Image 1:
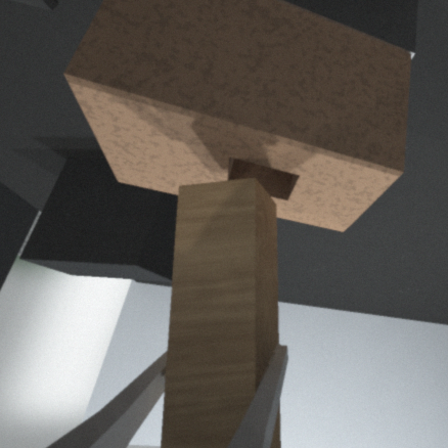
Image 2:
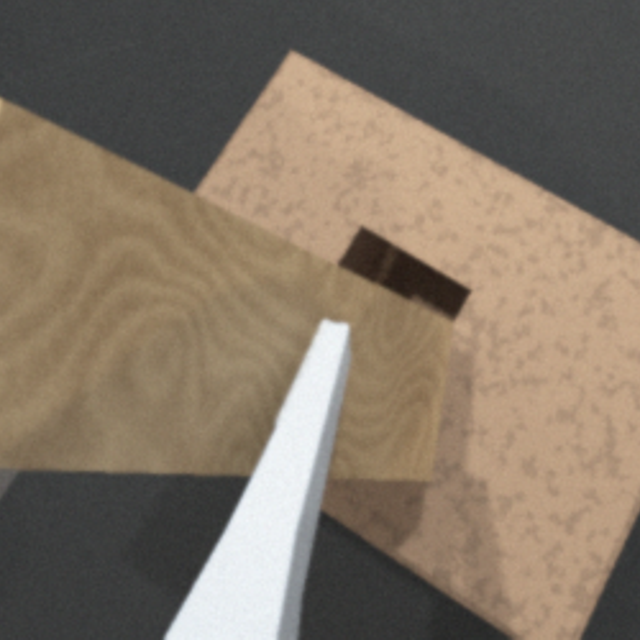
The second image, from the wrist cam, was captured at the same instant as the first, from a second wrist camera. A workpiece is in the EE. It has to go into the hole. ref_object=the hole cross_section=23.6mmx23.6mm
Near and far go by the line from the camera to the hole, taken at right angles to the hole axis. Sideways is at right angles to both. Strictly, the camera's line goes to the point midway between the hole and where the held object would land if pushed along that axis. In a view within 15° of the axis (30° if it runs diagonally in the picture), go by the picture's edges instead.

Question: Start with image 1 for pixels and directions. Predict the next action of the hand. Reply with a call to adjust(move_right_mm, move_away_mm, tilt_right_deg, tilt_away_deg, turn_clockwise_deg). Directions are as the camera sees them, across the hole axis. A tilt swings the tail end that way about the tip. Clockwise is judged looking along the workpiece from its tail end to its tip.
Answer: adjust(8.2, 8.9, -12, 0, 24)

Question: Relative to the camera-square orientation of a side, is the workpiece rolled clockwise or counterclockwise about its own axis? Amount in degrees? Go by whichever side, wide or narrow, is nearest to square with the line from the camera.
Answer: counterclockwise, 21.9 degrees
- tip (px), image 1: (232, 195)
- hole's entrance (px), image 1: (261, 181)
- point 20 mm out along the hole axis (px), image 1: (249, 231)
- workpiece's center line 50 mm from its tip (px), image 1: (228, 358)
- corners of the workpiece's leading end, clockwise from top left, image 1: (178, 185), (255, 177), (276, 204), (212, 210)
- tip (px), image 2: (375, 392)
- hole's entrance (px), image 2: (380, 317)
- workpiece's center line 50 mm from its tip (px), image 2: (205, 352)
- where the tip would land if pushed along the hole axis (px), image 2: (391, 390)
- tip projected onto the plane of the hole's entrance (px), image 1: (240, 163)

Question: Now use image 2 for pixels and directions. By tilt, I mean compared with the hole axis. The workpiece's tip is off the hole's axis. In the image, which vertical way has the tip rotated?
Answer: Down

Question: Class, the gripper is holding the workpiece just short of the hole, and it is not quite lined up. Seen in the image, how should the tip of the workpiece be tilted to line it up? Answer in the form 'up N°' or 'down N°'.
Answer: up 6.2°
